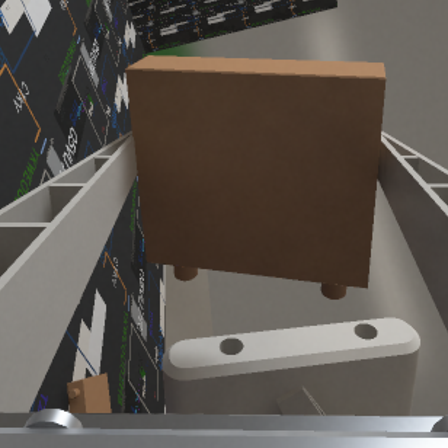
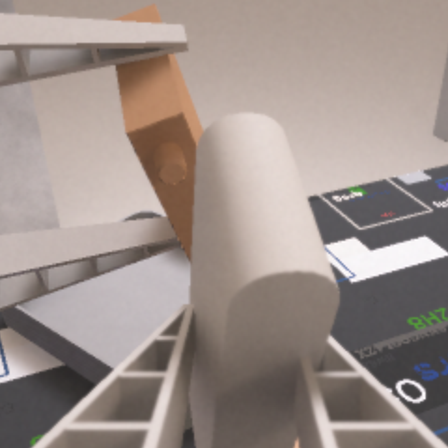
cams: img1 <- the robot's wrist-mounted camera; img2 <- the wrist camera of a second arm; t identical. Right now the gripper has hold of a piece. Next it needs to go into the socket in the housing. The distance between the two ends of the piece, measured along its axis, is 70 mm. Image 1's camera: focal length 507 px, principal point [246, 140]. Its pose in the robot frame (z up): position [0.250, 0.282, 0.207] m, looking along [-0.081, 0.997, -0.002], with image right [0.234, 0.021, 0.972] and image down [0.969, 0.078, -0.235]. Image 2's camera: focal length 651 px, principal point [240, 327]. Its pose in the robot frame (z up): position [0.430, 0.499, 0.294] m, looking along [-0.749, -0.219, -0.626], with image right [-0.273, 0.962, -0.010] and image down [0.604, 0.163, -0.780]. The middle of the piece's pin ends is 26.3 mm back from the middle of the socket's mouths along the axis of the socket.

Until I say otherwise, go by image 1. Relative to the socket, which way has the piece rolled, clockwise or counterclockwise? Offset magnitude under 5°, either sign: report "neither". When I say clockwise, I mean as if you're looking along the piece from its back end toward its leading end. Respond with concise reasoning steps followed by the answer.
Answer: Across its leading end, its midline runs from [175, 273] to [345, 294]
Matched to the socket, that would run from [170, 293] to [341, 274]
So it's rolled about 21° clockwise
Answer: Clockwise
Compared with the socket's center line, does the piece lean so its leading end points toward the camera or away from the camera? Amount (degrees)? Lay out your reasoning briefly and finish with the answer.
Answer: Leading end at [257, 283]
50 mm back along its center line: [255, 136]
If it were straight, that would be at [257, 133]
The difference has a component of 2.5 px toward the camera
At about 1.2 px/mm, that's 2.5 / 1.2 = 2.1 mm
Its back end leans asin(2.1 / 50) = 2° that way, so its leading end points away from the camera
Answer: Away, 2°
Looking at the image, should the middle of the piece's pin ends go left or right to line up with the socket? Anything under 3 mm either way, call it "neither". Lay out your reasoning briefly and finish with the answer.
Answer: Leading end at [257, 283], socket at [299, 338]
Gap along the axis ≈ 26.3 mm
Pushed straight in, it lands at [257, 350]
Its miss has a component of 42.0 px left
Scale that way ≈ 2.97 px/mm
Offset = 42.0 / 2.97 = 14.1 mm
Answer: Right
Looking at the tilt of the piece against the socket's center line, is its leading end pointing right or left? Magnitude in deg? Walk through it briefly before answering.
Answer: Leading end at [257, 283]
50 mm back along its center line: [255, 136]
If it were straight, that would be at [257, 133]
The difference has a component of 1.8 px left
At about 3.57 px/mm, that's 1.8 / 3.57 = 0.5 mm
Its back end leans asin(0.5 / 50) = 1° that way, so its leading end points right
Answer: Right, 1°
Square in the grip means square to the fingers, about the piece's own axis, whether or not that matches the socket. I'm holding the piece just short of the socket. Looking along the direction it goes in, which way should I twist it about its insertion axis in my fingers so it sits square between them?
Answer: Counterclockwise
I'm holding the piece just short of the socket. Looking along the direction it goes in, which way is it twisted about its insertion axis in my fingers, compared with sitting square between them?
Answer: Clockwise
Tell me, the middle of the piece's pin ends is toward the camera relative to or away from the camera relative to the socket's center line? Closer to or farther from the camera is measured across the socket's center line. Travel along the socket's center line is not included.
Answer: Toward
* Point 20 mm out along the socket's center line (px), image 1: [301, 289]
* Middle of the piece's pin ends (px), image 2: [201, 238]
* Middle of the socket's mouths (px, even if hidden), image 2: [230, 265]
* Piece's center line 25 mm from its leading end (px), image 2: [188, 182]
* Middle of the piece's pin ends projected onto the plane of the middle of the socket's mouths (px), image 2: [214, 308]
